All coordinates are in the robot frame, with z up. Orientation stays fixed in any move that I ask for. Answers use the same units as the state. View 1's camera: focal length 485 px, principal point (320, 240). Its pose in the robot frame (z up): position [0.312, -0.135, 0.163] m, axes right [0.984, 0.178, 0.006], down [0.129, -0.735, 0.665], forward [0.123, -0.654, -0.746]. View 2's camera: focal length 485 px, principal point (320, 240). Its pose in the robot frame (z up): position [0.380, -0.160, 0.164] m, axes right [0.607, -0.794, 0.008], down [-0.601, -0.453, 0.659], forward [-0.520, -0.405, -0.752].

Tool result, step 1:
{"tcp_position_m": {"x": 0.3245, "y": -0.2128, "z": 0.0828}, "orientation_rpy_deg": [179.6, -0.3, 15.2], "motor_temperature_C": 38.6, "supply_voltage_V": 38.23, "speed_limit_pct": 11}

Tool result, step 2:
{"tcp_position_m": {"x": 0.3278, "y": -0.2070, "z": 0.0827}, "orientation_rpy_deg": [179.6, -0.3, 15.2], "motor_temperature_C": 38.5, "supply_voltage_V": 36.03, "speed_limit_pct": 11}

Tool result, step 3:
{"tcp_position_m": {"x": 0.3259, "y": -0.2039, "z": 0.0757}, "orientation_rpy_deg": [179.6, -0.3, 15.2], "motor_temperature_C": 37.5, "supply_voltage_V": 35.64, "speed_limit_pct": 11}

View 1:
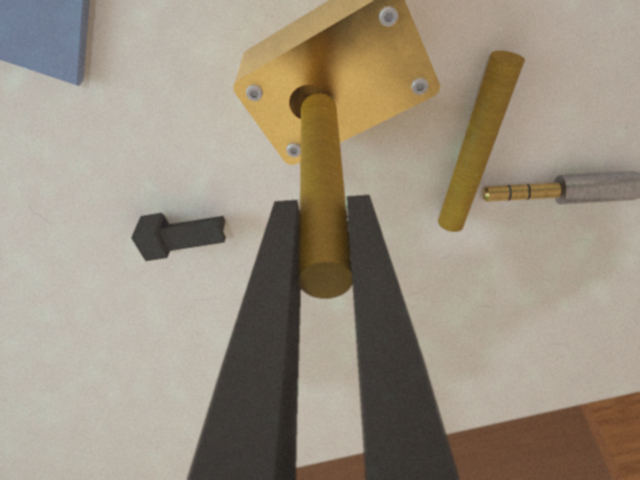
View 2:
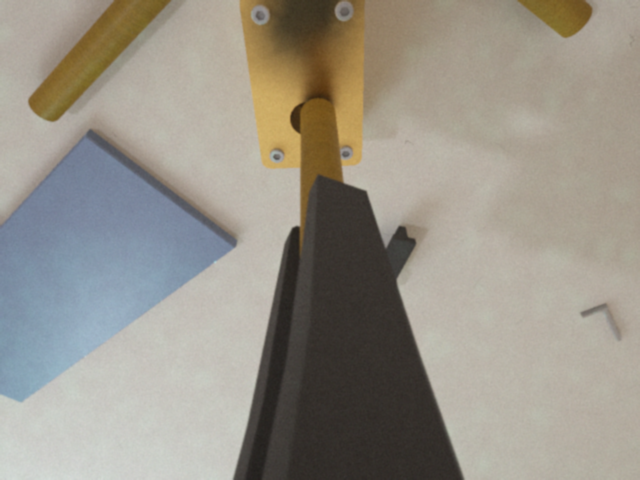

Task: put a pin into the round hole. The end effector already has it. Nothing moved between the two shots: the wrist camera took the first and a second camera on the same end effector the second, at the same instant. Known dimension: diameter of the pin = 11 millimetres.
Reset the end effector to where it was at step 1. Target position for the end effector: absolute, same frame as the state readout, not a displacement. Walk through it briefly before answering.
Now at {"x": 0.3259, "y": -0.2039, "z": 0.0757}
Move by {"x": -0.0014, "y": -0.0089, "z": 0.0071}
x: 0.3259 - 0.0014 = 0.3245
y: -0.2039 - 0.0089 = -0.2128
z: 0.0757 + 0.0071 = 0.0828
Final answer: {"x": 0.3245, "y": -0.2128, "z": 0.0828}

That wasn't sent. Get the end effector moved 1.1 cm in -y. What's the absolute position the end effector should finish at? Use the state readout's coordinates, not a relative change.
{"x": 0.3259, "y": -0.2149, "z": 0.0757}

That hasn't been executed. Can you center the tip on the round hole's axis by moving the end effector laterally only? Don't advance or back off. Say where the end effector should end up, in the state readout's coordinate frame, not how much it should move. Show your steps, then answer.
Now at {"x": 0.3259, "y": -0.2039, "z": 0.0757}
Move by {"x": -0.0035, "y": 0.0011, "z": 0.0000}
x: 0.3259 - 0.0035 = 0.3224
y: -0.2039 + 0.0011 = -0.2028
z: 0.0757 + 0.0000 = 0.0757
Final answer: {"x": 0.3224, "y": -0.2028, "z": 0.0757}
